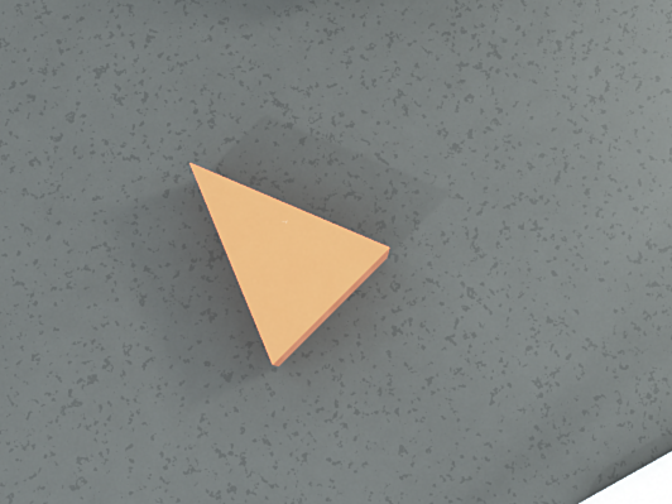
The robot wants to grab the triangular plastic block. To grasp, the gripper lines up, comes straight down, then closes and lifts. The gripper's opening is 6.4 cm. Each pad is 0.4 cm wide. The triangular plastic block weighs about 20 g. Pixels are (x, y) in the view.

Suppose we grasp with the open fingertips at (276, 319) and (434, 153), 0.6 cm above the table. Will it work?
No.
